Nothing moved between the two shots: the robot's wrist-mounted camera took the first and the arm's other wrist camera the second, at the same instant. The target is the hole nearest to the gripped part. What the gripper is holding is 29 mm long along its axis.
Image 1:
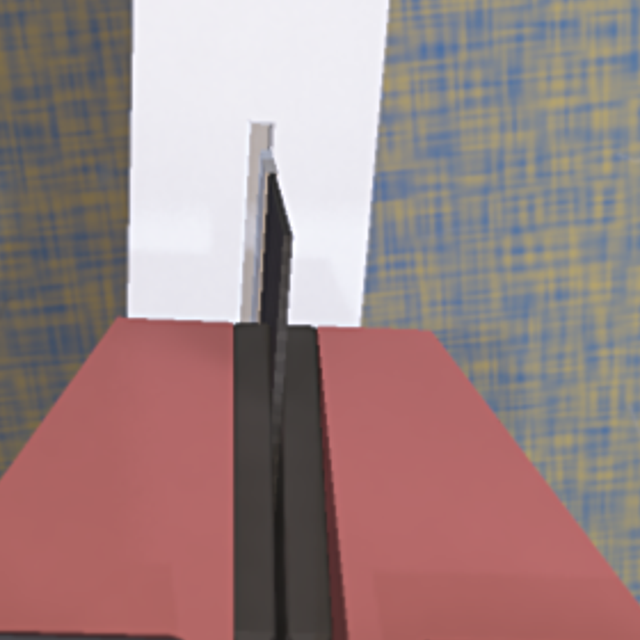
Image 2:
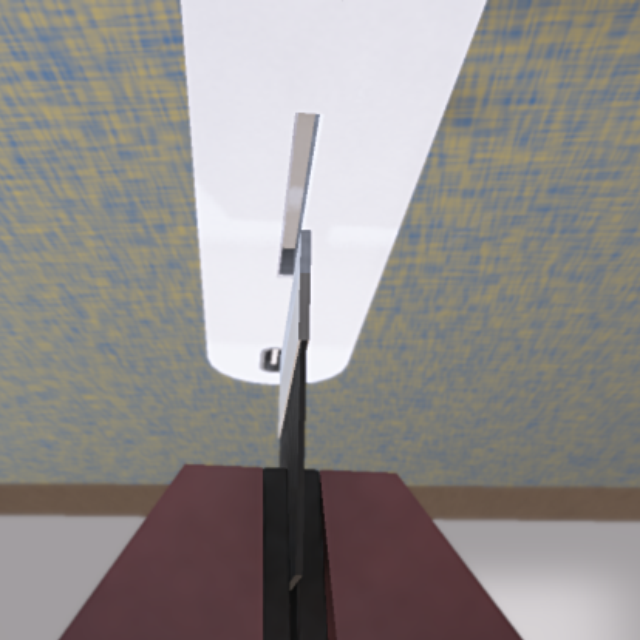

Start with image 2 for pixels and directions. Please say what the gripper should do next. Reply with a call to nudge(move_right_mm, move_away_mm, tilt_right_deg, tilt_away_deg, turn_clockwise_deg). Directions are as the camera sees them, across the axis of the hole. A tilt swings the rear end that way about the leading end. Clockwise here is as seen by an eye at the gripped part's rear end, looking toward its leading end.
nudge(0.0, 0.0, 0, 0, 0)
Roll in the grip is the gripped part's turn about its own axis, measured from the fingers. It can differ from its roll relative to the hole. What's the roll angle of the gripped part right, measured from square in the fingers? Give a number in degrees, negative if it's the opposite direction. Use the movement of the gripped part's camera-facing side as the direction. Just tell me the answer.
0
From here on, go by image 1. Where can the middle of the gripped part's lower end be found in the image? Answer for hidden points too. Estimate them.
[256, 314]
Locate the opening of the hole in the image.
[252, 279]
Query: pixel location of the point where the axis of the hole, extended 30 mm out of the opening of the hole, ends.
[266, 400]
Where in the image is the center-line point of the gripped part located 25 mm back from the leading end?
[270, 434]
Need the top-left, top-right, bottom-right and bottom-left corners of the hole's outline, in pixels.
[250, 123], [271, 125], [254, 422], [234, 421]
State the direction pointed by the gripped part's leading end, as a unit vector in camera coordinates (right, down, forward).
[-0.04, -0.32, 0.94]
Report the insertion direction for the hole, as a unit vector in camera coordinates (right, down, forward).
[-0.04, -0.32, 0.94]
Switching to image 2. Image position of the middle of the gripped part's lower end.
[293, 304]
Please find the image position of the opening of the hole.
[295, 210]
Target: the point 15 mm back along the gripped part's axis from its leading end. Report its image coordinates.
[289, 446]
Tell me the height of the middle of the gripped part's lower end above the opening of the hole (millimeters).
10.8 mm
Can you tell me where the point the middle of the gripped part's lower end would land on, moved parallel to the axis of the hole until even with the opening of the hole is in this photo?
[295, 210]
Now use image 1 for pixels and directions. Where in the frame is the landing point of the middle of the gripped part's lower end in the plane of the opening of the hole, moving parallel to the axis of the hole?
[252, 279]
